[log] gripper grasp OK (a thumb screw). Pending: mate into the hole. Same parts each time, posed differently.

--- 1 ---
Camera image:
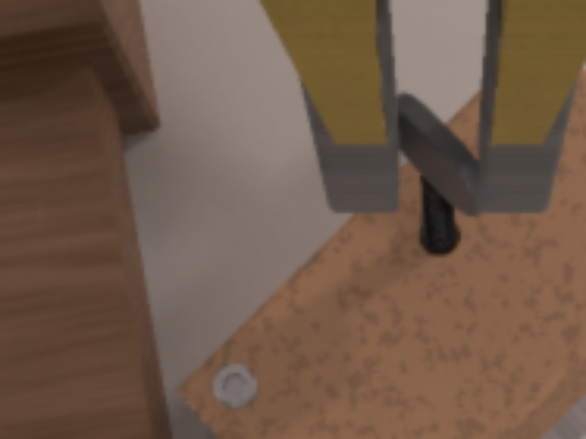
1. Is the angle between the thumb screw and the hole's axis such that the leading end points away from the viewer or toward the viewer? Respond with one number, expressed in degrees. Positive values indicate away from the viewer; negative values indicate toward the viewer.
0
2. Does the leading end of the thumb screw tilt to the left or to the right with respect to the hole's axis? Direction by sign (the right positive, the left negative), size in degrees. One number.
0
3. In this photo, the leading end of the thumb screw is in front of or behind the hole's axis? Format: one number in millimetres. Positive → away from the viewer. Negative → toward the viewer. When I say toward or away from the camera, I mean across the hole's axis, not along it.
0.1

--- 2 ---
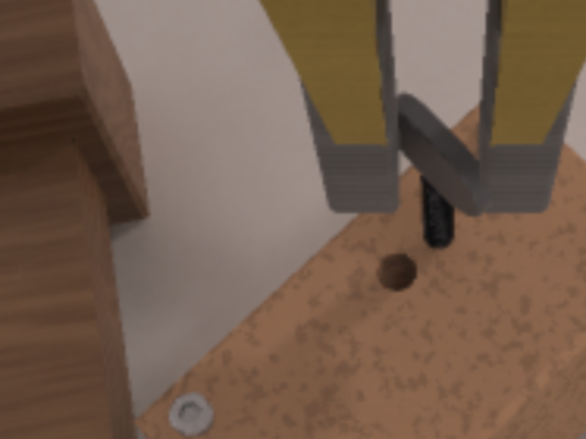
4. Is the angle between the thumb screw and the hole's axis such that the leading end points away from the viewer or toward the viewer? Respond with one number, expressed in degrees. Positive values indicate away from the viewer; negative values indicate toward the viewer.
9
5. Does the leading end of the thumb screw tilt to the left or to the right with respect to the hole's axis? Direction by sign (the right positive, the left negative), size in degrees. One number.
-1
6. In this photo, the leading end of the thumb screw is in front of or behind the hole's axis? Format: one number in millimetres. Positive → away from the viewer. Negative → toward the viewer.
3.2

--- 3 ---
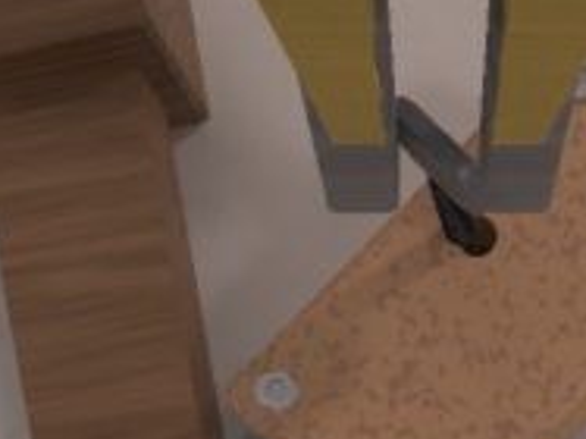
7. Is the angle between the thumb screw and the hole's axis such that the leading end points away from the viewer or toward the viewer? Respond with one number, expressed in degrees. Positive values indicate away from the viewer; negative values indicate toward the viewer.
-1
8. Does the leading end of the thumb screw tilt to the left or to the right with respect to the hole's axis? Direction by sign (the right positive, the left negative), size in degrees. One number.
3
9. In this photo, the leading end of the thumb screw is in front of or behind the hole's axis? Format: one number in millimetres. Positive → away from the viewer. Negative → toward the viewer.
0.7
